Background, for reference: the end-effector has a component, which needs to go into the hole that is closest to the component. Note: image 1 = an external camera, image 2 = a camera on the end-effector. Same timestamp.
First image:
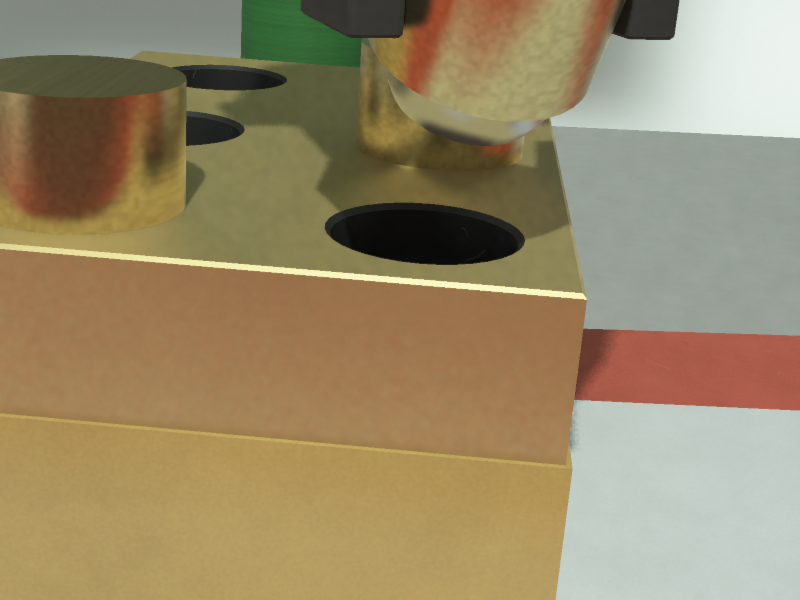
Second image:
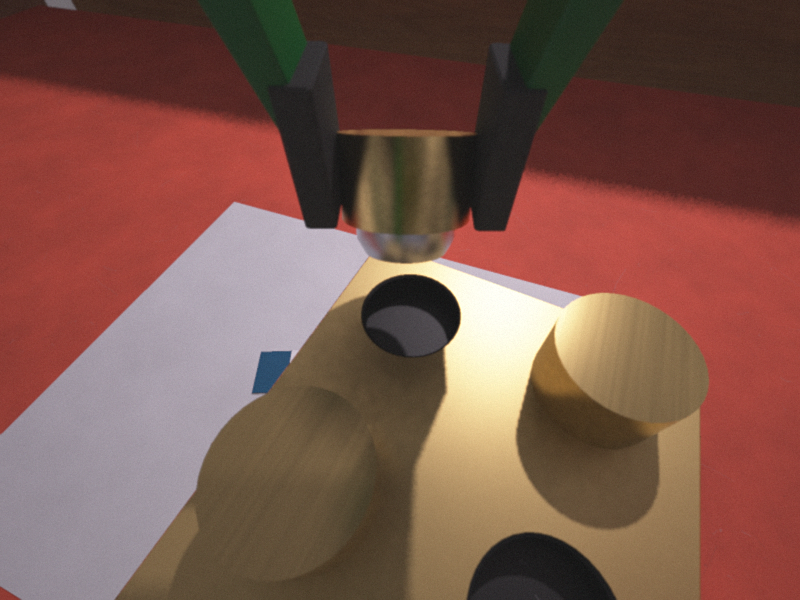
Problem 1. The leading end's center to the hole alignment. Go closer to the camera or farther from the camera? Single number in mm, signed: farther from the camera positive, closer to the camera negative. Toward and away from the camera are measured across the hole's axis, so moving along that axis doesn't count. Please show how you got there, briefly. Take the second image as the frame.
The second image: leading end at (405, 249), hole at (411, 312)
The first image: leading end at (463, 96), hole at (424, 231)
Let g be the gap along the axis, d the offset away from the second image's camera, and s the offset to the right in the second image
s ≈ -2.4 mm
In the second image it looks 18.6 mm out along the axis: 0.56 g + 0.83 d + 0.01 s = 18.6
In the first image it looks 21.9 mm out along the axis: 0.95 g - 0.28 d - 0.12 s = 21.9
Solving: g = 24.5 mm, d = 5.9 mm
Answer: -5.9
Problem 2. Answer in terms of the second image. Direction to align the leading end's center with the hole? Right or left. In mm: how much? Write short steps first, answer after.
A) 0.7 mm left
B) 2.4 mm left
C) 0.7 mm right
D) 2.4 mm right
Leading end at (405, 249), hole at (411, 312)
Gap along the axis ≈ 24.4 mm
Pushed straight in, it lands at (404, 297)
Its miss has a component of 6.9 px left
Scale that way ≈ 2.91 px/mm
Offset = 6.9 / 2.91 = 2.4 mm
Answer: D
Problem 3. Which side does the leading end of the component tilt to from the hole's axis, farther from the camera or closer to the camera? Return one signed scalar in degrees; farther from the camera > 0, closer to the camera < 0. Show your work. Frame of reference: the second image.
If it were straight, the component would be seen about 44° from end-on
It's seen about 71° from end-on
Its top leans 71 - 44 = 27° farther from the camera, so its leading end points closer to the camera
Answer: -27
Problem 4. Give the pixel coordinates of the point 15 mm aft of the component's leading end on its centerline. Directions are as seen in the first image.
(489, 17)
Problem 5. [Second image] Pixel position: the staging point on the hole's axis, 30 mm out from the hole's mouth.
(413, 250)
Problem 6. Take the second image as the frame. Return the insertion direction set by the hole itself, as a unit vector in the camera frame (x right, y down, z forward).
[-0.01, 0.60, 0.80]
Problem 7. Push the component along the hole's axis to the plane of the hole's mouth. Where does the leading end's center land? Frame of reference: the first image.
(451, 241)
